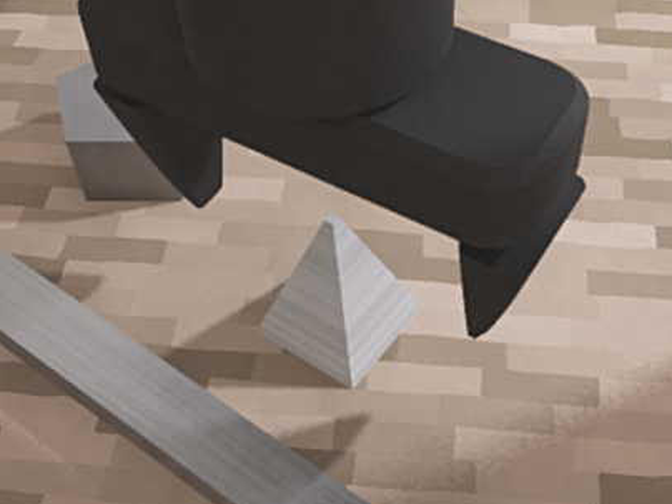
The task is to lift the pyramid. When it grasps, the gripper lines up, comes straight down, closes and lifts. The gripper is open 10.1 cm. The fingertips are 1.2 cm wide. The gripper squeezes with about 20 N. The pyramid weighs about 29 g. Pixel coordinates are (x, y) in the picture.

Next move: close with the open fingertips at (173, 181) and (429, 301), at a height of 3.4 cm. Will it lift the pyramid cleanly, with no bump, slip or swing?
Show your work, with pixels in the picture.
Way in: clear.
The fingers overlap it by 1.8 cm from their tips.
Width at the pads: 1.6 cm
Once gripped, the pads press on it about 20° from head-on.
Weight: about 29 g
Center of mass: (338, 293), 0.0 cm horizontally from the middle of where it's gripped
The pads can hold that.
Answer: Yes
